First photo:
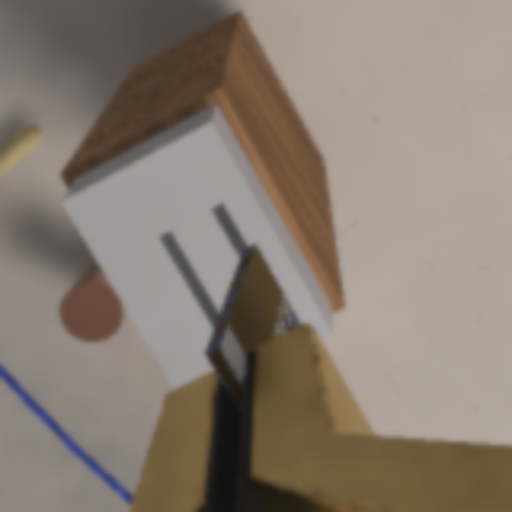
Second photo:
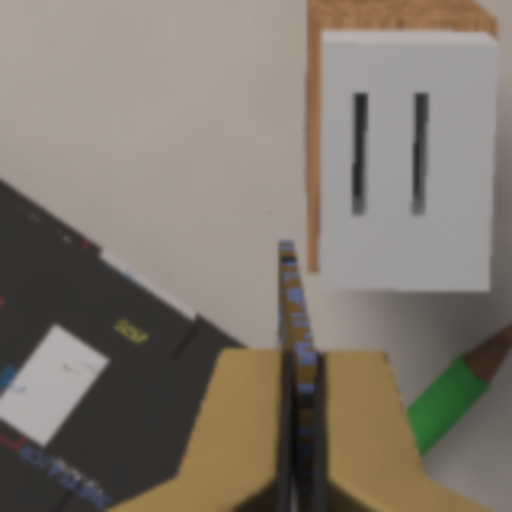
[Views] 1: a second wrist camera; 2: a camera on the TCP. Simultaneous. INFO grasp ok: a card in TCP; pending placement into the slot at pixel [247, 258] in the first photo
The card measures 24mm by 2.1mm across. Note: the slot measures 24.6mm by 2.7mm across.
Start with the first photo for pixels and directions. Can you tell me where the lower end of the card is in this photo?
(290, 318)
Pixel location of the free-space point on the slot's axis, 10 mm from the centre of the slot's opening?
(245, 278)
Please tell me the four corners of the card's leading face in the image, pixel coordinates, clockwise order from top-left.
(243, 249), (256, 242), (336, 386), (324, 392)
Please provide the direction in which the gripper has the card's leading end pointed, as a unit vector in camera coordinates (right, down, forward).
[0.09, -0.16, 0.98]
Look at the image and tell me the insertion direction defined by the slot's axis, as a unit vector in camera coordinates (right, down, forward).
[-0.01, -0.17, 0.99]
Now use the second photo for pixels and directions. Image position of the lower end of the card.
(284, 319)
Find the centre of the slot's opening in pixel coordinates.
(359, 154)
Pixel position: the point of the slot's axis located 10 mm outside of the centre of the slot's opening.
(362, 169)
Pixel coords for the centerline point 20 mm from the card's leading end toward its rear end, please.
(296, 395)
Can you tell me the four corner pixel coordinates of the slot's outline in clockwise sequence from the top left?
(354, 92), (367, 92), (365, 215), (351, 215)
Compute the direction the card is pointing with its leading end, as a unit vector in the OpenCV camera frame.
[-0.11, -0.21, 0.97]
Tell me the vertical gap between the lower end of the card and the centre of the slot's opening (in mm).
56.7
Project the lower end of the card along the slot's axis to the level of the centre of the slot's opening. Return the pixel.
(289, 195)
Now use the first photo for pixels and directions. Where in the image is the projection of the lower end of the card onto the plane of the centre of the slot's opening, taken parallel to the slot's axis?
(288, 191)
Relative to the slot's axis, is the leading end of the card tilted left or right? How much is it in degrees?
6° right
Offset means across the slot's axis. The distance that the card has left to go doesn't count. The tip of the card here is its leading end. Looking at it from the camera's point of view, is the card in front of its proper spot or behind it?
front
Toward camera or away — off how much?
13.9 mm toward the camera.
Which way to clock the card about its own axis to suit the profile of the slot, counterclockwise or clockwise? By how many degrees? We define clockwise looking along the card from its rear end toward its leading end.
0°
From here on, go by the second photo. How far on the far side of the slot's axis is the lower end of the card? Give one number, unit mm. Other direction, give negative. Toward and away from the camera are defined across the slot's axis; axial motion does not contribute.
7.0
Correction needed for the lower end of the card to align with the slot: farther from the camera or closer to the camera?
Closer
